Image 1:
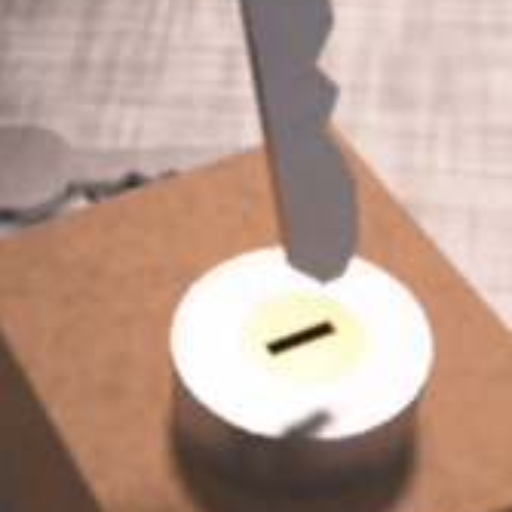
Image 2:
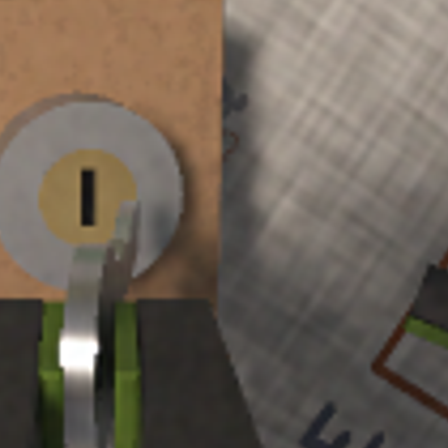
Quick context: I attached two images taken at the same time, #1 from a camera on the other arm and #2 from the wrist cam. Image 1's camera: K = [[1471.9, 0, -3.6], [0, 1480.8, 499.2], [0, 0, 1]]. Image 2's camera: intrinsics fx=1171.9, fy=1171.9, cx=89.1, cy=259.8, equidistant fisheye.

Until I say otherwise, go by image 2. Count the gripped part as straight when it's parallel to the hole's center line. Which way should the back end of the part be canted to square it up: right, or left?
It should be canted right.
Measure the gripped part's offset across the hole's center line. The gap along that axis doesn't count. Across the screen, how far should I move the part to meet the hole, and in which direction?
3.6 mm to the left
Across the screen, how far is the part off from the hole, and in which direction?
3.6 mm to the right
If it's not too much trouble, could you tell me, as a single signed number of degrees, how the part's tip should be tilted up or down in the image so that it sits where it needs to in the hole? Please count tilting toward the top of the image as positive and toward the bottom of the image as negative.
-5.2°
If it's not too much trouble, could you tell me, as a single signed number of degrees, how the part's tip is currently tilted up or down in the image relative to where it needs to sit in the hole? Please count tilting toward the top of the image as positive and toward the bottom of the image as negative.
+5.2°
